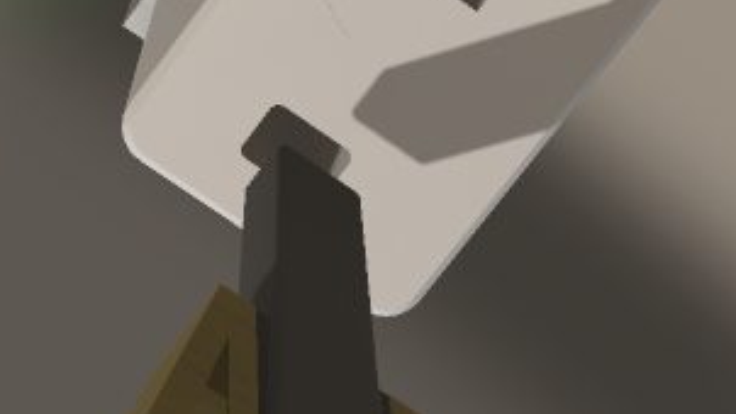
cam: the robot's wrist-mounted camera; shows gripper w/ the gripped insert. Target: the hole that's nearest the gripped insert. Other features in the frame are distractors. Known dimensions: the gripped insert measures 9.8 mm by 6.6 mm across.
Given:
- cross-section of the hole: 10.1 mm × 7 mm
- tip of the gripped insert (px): (302, 195)
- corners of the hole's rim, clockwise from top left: (276, 100), (355, 155), (316, 206), (236, 152)
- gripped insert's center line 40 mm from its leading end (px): (305, 398)
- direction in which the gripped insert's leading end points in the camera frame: [0.00, -0.23, 0.97]
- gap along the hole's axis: 13.4 mm
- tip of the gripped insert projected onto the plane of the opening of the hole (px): (302, 146)

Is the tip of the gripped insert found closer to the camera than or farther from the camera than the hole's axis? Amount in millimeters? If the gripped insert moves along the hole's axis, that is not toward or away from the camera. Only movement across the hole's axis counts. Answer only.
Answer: closer, 0.8 mm

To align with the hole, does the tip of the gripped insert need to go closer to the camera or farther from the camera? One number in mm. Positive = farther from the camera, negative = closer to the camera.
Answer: +0.8

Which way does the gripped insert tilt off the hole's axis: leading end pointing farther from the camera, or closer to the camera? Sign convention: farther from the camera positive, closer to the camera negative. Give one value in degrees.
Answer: 0
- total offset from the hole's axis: 1.0 mm
